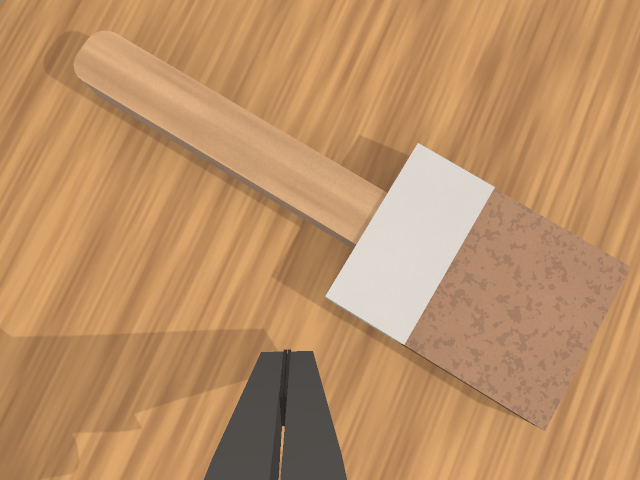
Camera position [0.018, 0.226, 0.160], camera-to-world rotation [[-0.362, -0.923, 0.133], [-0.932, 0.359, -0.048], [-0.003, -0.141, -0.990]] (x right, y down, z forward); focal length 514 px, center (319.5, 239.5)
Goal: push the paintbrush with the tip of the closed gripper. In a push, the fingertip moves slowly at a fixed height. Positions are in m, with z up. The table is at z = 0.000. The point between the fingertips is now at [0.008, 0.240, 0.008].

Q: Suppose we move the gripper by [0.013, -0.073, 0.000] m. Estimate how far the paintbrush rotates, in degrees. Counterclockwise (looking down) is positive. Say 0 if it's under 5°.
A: 27

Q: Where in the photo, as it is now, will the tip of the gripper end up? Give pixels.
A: [499, 231]

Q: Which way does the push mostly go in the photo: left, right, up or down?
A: right

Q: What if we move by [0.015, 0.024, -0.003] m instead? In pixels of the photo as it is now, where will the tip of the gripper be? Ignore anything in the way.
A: [194, 342]

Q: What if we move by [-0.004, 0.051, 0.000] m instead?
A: [124, 444]

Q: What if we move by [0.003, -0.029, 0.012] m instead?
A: [382, 316]
